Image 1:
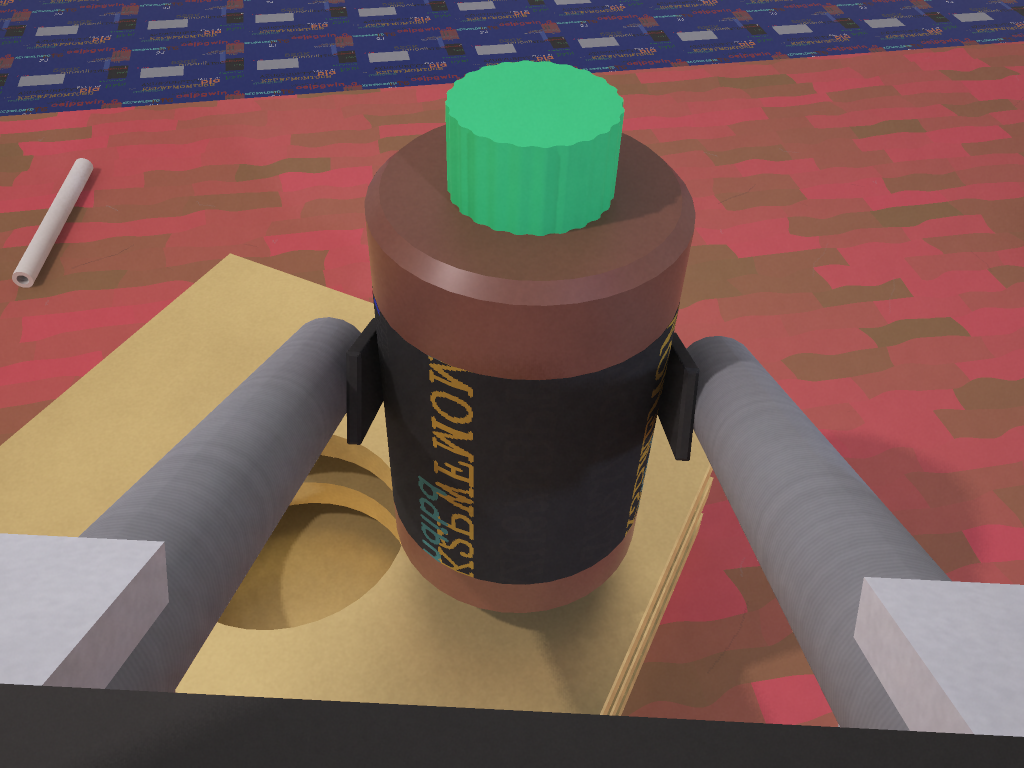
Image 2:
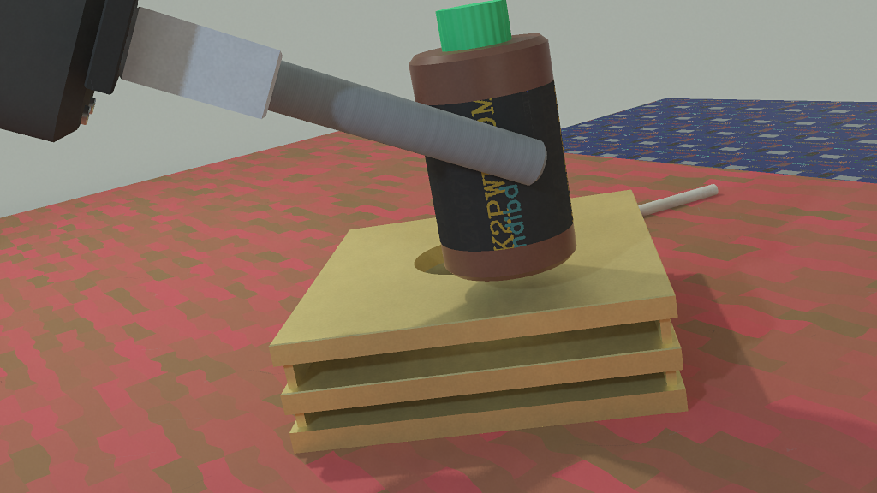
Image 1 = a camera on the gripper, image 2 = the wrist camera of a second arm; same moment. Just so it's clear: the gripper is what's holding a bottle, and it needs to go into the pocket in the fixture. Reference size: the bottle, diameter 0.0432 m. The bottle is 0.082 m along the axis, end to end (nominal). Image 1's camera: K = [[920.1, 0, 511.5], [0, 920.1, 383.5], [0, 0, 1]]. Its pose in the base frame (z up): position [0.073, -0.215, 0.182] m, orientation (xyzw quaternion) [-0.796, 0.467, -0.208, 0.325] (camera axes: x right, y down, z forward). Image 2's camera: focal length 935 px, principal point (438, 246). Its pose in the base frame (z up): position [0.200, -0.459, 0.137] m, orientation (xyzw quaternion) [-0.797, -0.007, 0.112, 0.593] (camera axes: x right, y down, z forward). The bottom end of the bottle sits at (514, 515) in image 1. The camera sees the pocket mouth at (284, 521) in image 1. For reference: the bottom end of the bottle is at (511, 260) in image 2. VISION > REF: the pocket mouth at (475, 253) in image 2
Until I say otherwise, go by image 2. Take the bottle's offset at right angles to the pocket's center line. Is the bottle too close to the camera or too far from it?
Too close

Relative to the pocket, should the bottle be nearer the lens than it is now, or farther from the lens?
Farther

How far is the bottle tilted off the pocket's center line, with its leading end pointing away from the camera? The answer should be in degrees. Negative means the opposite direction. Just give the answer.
0

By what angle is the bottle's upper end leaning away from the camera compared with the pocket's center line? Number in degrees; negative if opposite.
0

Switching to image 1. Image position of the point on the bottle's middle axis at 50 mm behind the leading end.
(525, 304)

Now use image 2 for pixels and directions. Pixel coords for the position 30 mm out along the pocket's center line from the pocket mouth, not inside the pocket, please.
(462, 175)

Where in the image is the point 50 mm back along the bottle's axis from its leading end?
(487, 108)

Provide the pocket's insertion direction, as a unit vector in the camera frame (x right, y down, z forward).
[0.17, 0.95, 0.27]

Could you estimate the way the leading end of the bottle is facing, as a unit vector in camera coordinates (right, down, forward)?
[0.17, 0.95, 0.27]

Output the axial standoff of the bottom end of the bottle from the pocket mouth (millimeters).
8 mm

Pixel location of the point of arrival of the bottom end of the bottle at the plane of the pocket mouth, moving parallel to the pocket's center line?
(514, 284)

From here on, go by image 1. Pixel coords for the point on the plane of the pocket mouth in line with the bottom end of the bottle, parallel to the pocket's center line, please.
(513, 541)

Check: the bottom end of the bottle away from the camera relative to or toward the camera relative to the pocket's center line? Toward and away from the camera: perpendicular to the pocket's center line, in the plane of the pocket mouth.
Toward
